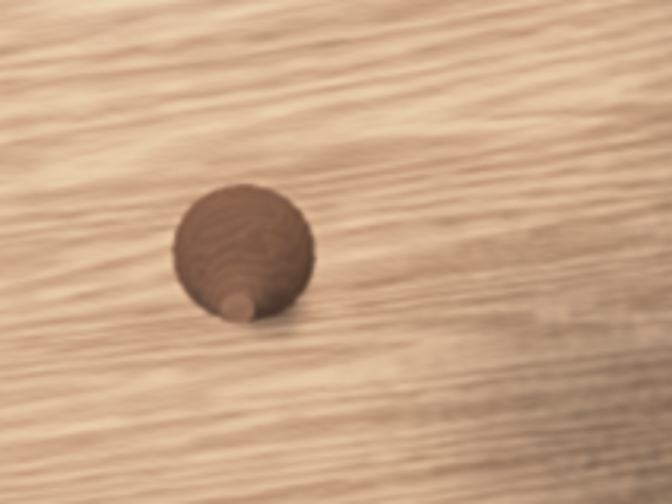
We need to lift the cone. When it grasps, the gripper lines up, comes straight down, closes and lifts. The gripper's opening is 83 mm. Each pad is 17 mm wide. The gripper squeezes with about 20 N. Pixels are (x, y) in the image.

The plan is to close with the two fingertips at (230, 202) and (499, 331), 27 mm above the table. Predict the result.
A finger catches its edge, and pushes it aside.
